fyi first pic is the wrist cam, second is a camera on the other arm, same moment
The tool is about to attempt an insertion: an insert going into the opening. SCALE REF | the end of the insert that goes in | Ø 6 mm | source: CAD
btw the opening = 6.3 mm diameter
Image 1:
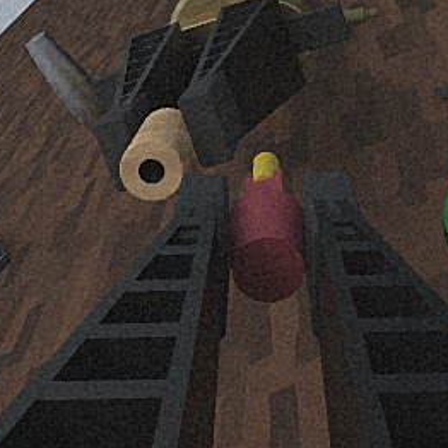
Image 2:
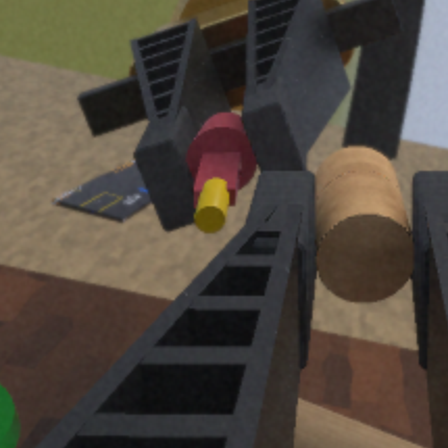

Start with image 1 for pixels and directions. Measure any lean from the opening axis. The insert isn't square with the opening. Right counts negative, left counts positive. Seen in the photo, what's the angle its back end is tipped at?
-3°
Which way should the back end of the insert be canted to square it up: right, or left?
It should be canted left.
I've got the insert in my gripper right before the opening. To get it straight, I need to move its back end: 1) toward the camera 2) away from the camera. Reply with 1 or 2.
1
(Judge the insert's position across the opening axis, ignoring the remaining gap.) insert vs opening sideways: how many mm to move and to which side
26.7 mm, left
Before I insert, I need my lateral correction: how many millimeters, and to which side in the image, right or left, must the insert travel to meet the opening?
26.7 mm, left
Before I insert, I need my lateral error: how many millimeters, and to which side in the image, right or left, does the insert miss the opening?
26.7 mm, right
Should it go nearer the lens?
No
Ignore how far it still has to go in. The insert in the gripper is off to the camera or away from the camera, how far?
To the camera, 10.2 mm.
